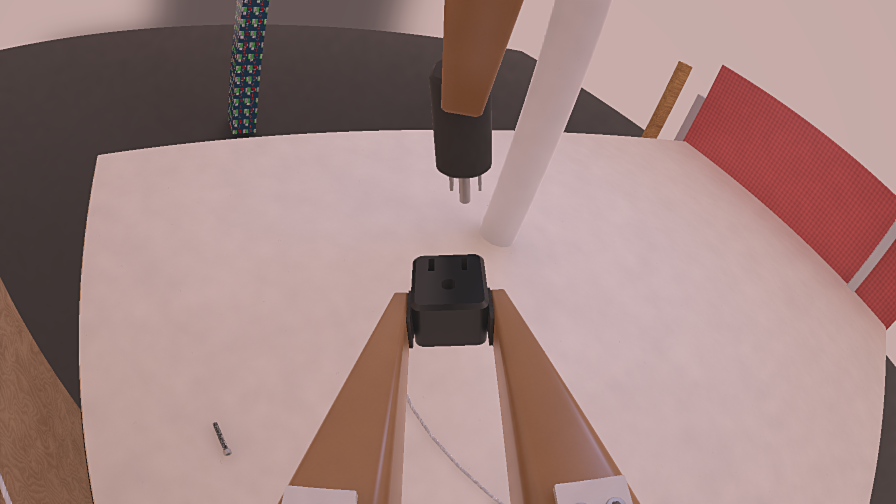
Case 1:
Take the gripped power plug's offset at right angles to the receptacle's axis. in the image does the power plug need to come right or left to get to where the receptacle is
left
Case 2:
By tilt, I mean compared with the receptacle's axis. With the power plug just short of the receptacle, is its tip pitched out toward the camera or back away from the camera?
Back away from the camera
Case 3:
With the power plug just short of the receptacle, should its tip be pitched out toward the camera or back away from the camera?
Out toward the camera
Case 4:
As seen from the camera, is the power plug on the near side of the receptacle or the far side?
far
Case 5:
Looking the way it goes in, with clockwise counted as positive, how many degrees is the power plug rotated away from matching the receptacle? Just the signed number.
+5
